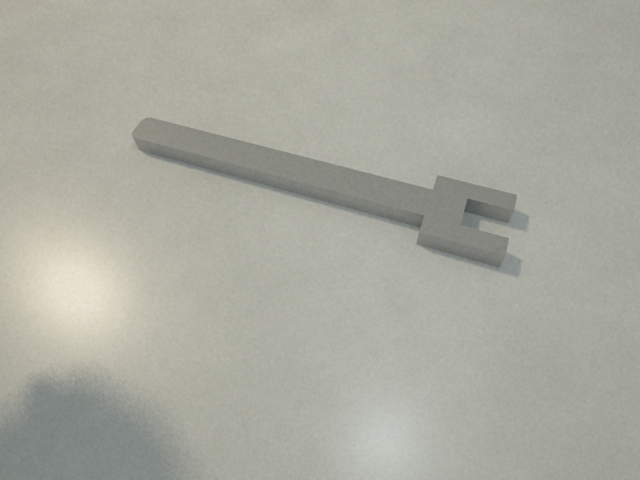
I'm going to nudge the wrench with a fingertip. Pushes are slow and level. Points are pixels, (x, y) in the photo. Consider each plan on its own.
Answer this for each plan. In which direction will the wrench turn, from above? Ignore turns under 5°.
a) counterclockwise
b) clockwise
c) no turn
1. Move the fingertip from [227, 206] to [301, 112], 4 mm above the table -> b
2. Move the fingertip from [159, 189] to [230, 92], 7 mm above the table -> b
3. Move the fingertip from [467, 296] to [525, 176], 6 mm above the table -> a
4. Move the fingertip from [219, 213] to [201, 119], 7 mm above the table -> b
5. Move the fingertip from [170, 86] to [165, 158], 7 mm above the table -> a
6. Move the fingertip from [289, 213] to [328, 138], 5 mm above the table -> b
